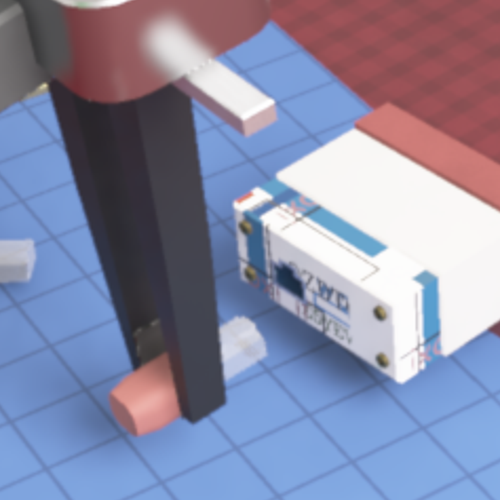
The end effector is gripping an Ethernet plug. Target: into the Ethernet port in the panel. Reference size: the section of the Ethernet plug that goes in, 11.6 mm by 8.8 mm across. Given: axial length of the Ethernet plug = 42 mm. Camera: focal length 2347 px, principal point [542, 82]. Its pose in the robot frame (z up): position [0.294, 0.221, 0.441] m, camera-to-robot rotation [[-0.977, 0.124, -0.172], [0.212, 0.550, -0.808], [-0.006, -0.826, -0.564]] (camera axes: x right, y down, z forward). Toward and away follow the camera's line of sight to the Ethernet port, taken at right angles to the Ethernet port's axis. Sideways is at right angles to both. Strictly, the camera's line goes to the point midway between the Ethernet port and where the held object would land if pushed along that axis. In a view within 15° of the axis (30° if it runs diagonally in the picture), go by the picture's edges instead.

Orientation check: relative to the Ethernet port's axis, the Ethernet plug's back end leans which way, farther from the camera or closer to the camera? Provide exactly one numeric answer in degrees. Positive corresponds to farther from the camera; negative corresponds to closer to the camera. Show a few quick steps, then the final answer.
Tip at [252, 335]
30 mm back along its center line: [160, 392]
If it were straight, that would be at [165, 390]
The difference has a component of 5.7 px farther from the camera
At about 1.66 px/mm, that's 5.7 / 1.66 = 3.4 mm
Its back end leans asin(3.4 / 30) = 7° that way, so its tip points closer to the camera
Answer: +7

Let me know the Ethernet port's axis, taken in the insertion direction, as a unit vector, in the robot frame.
[-0.82, -0.57, 0.00]

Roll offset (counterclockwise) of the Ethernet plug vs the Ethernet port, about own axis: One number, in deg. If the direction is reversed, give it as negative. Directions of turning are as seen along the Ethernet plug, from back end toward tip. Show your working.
Across its tip, its midline runs from [239, 325] to [265, 346]
Matched to the Ethernet port, that would run from [239, 325] to [265, 346]
So it's rolled about 0°
Answer: 0

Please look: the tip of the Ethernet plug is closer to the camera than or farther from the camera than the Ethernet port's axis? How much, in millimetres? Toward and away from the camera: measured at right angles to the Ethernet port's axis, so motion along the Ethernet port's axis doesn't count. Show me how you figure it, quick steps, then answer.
Tip at [252, 335], Ethernet port at [289, 282]
Gap along the axis ≈ 22.0 mm
Pushed straight in, it lands at [313, 297]
Its miss has a component of 13.1 px closer to the camera
Scale that way ≈ 1.79 px/mm
Offset = 13.1 / 1.79 = 7.3 mm
Answer: Closer, 7.3 mm

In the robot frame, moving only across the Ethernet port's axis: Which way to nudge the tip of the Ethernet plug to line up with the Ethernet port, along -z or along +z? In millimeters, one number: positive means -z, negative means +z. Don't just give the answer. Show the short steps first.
Move down in the image ≈ -7.0 mm, along [-0.41, 0.59, -0.69]
Move farther from the camera ≈ 7.3 mm, along [0.39, -0.57, -0.72]
z: -7.0 × -0.69 + 7.3 × -0.72 = -0.4 mm
Answer: +0.4

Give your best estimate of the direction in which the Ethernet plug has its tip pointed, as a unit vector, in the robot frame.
[-0.87, -0.49, 0.08]

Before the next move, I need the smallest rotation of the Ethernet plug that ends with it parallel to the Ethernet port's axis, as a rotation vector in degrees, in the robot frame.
[2, -4, 5]
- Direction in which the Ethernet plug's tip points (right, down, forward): [0.74, -0.44, 0.50]
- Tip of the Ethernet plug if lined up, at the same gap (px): [228, 320]
